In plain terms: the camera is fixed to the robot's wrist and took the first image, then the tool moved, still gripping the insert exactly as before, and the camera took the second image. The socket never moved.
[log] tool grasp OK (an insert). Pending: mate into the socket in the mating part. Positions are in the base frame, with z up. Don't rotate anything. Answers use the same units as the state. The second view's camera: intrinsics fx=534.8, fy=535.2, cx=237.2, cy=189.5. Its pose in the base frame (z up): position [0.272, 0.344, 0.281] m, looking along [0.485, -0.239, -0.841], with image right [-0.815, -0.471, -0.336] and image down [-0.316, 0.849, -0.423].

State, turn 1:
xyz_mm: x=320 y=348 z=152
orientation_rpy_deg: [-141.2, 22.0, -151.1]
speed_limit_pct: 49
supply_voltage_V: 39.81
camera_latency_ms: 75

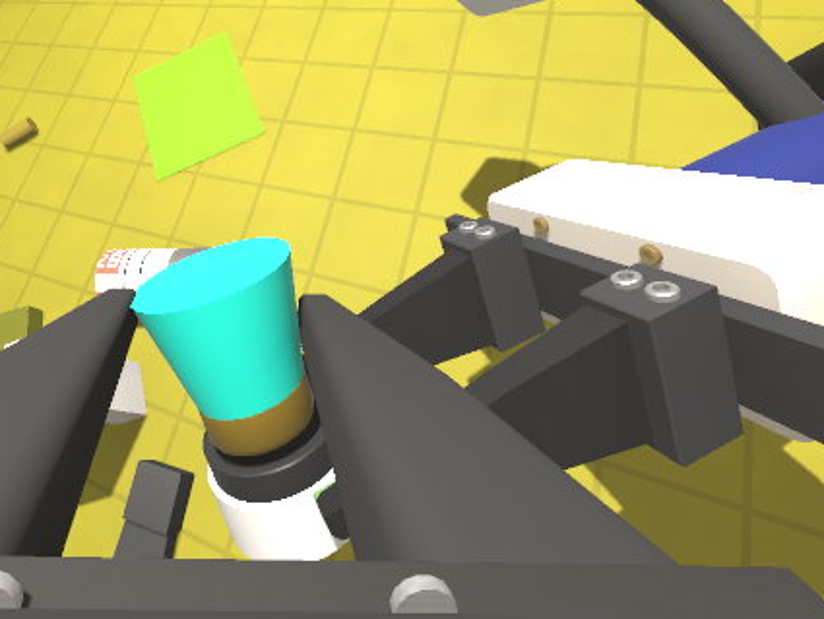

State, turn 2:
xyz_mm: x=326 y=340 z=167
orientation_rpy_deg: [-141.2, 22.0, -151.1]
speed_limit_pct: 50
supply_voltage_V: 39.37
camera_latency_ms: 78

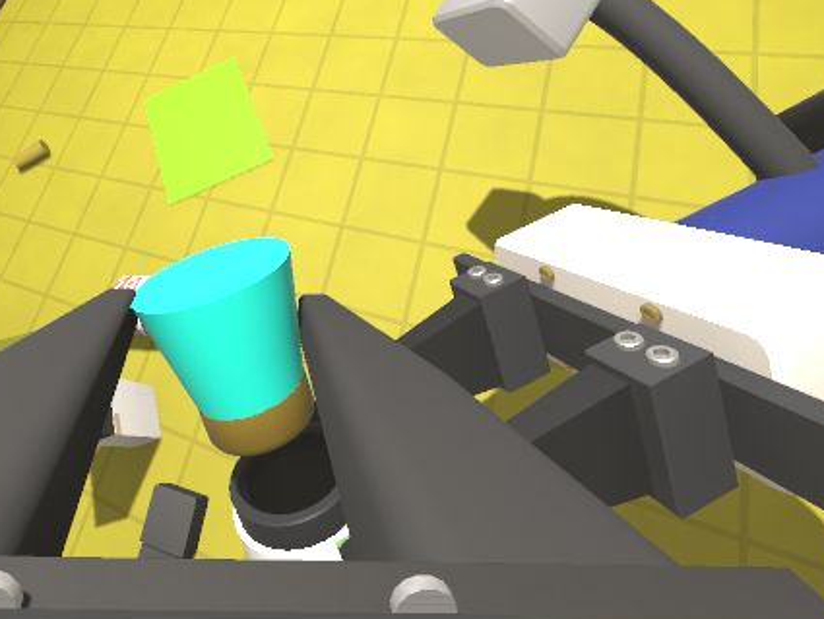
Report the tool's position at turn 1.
x=320 y=348 z=152

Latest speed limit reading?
50%

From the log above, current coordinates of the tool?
x=326 y=340 z=167
